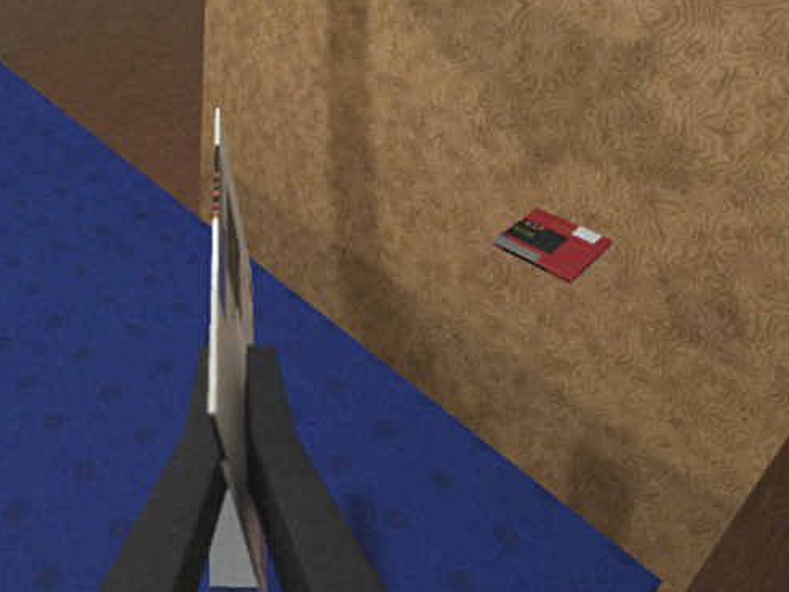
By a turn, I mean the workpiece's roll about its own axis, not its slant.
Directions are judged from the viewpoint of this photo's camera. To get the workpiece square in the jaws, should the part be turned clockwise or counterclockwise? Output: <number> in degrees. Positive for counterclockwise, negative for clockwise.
-9

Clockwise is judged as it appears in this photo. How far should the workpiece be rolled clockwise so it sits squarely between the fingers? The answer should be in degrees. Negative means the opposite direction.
9

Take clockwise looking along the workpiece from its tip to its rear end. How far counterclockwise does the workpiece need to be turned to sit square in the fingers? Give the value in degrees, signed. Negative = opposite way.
9

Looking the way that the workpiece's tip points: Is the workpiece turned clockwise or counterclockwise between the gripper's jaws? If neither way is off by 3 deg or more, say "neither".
counterclockwise
